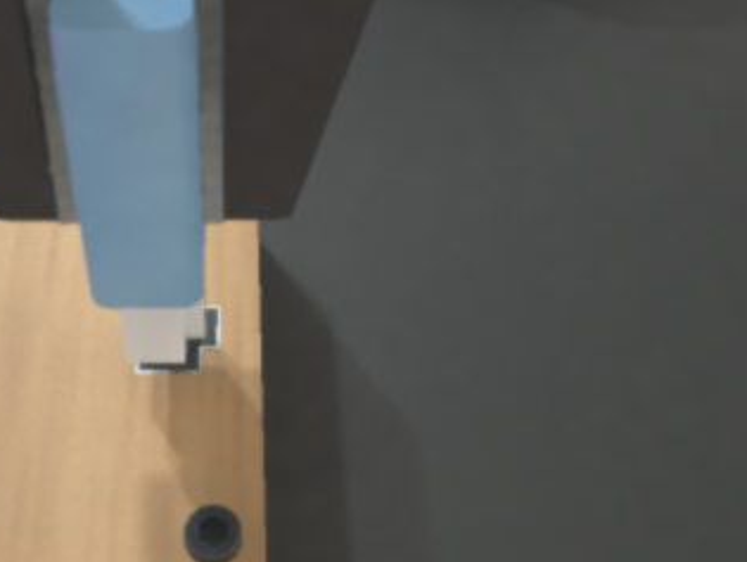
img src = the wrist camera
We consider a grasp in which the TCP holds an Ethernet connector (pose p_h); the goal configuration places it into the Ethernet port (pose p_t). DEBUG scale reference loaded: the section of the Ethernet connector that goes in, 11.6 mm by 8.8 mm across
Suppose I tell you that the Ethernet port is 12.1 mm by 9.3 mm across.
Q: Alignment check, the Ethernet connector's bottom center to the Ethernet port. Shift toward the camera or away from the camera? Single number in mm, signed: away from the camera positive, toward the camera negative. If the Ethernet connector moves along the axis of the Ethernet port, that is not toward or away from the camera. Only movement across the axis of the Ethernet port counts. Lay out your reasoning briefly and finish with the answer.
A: Bottom at (158, 320), Ethernet port at (170, 327)
Gap along the axis ≈ 6.0 mm
Pushed straight in, it lands at (160, 348)
Its miss has a component of 20.2 px toward the camera
Scale that way ≈ 6.98 px/mm
Offset = 20.2 / 6.98 = 2.9 mm
Answer: 2.9

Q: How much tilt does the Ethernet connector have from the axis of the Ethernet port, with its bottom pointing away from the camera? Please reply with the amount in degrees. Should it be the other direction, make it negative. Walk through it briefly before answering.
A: Bottom at (158, 320)
30 mm back along its center line: (142, 144)
If it were straight, that would be at (142, 144)
The difference has a component of 0.0 px toward the camera
At about 7.52 px/mm, that's 0.0 / 7.52 = 0.0 mm
Its top leans asin(0.0 / 30) = 0° that way
Answer: 0
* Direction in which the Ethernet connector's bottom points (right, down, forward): [0.00, 0.68, 0.73]
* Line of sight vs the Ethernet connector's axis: 34°
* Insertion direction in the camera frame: [0.00, 0.68, 0.73]
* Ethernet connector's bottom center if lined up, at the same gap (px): (168, 299)
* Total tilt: 0°
